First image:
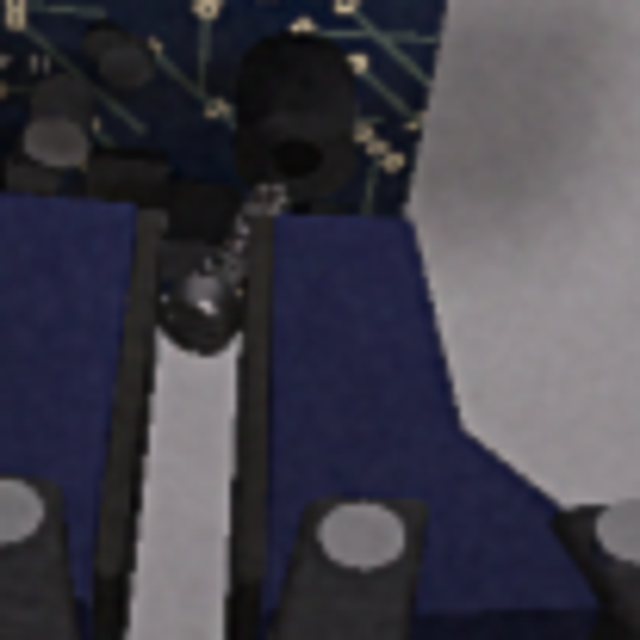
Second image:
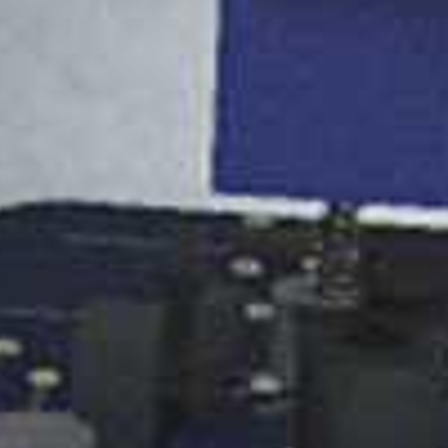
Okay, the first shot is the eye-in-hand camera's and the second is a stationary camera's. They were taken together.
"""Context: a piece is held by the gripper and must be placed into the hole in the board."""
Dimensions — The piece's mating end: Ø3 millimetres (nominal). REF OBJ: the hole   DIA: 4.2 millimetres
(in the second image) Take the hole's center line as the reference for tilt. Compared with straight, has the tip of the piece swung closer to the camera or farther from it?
closer

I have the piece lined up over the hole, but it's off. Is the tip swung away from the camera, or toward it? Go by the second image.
Toward the camera.

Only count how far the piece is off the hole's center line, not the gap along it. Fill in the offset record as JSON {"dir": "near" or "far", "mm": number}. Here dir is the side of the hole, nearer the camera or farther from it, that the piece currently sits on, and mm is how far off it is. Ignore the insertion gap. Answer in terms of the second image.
{"dir": "far", "mm": 2}

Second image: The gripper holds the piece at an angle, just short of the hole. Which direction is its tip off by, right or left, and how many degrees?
Left, 4.4 degrees

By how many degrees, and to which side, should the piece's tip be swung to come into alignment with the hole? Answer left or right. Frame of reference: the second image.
4.4 degrees, right

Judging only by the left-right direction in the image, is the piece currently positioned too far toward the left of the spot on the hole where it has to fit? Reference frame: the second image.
Yes

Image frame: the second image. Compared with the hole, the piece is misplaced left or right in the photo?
Left

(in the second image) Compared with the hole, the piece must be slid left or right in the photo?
Right
